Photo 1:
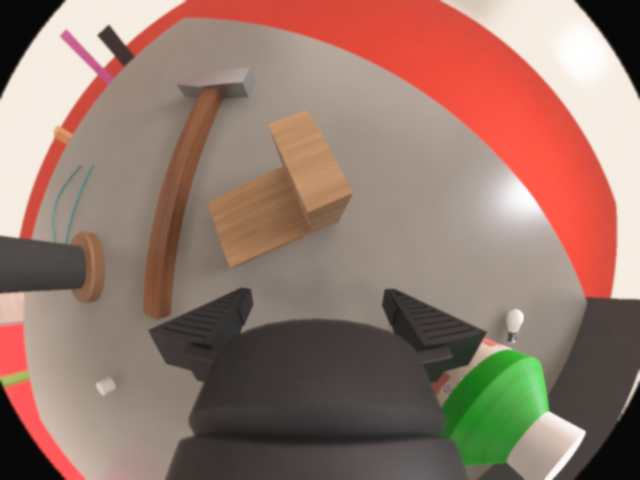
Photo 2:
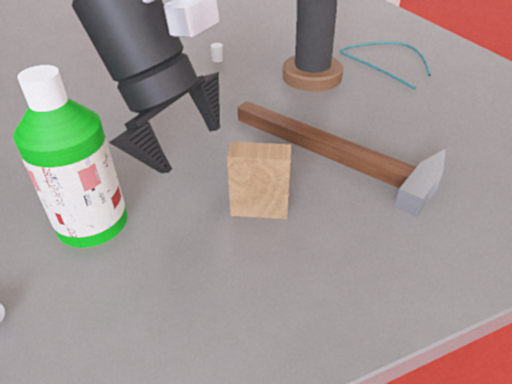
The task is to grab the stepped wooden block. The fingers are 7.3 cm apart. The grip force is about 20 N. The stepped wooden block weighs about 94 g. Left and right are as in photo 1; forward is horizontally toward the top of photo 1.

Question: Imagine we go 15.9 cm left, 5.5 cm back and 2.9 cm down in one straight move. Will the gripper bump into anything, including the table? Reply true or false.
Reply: false
